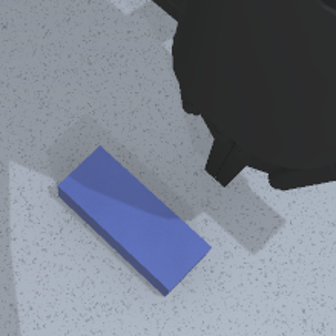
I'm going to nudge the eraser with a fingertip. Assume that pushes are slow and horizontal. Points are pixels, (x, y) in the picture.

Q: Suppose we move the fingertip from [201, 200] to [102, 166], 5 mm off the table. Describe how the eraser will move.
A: It slides, and turns counterclockwise by about 10° (seen from above).
